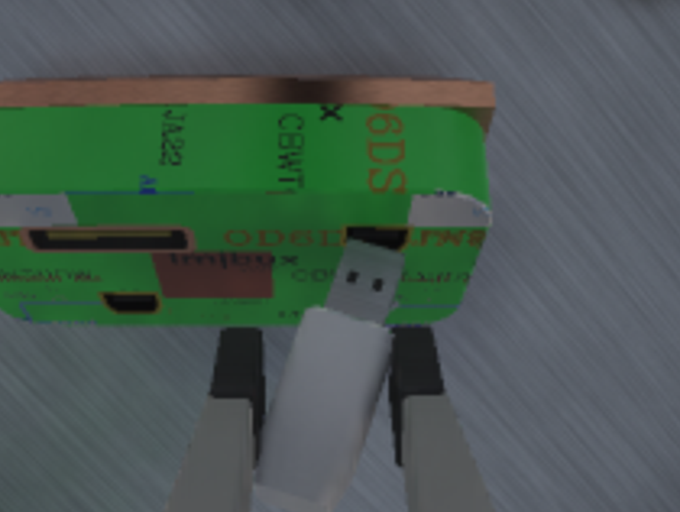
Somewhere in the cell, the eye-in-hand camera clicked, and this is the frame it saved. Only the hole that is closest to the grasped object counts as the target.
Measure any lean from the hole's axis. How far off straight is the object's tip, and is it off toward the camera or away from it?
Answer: 3°, away from the camera
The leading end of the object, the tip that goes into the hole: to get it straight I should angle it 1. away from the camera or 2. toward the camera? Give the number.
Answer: 2
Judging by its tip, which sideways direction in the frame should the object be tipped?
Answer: Left
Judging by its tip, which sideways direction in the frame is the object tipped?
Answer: Right
